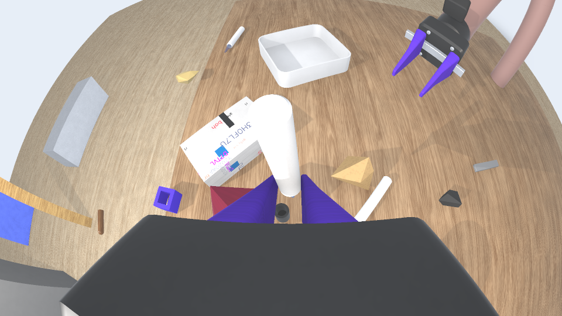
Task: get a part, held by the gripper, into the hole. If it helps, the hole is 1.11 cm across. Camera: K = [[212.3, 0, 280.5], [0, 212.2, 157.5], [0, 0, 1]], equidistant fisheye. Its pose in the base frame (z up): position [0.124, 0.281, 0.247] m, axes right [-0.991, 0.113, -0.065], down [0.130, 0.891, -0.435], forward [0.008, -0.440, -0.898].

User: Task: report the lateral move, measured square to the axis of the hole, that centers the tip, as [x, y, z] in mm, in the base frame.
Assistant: [12.2, -6.3, 0.0]
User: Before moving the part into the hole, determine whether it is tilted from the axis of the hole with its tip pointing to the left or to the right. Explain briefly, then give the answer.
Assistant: Tip at [293, 196]
50 mm back along its center line: [285, 169]
If it were straight, that would be at [291, 168]
The difference has a component of 6.0 px to the left
At about 2.09 px/mm, that's 6.0 / 2.09 = 2.9 mm
Its top leans asin(2.9 / 50) = 3° that way, so its tip points to the right
Answer: Right
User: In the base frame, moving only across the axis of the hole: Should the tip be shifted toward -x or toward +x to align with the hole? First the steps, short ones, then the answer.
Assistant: Move to the right ≈ -12.8 mm, along [-0.99, 0.11, 0.00]
Move toward the bottom of the picture ≈ -4.9 mm, along [0.11, 0.99, 0.00]
x: -12.8 × -0.99 + -4.9 × 0.11 = 12.1 mm
Answer: +x
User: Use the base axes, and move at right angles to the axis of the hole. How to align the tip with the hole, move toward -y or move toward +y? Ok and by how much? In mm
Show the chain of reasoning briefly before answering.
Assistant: Move to the right ≈ -12.8 mm, along [-0.99, 0.11, 0.00]
Move toward the bottom of the picture ≈ -4.9 mm, along [0.11, 0.99, 0.00]
y: -12.8 × 0.11 + -4.9 × 0.99 = -6.3 mm
Answer: -y, 6.3 mm
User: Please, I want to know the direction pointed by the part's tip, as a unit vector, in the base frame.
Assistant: [-0.06, 0.00, -1.00]
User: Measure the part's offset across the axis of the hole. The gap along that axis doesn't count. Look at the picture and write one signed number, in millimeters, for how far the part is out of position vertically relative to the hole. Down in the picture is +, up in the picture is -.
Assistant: +4.9 mm
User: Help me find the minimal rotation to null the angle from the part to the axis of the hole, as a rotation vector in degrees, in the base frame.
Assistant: [0, -3, 0]
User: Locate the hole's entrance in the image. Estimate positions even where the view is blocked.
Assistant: [281, 210]
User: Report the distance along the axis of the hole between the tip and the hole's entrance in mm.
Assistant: Hard to tell from nearly end-on: probably 62 to 85 mm. A look from the side would help.
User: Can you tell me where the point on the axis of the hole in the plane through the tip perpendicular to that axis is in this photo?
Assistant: [274, 190]
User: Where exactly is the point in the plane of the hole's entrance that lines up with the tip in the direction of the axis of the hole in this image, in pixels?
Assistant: [293, 215]
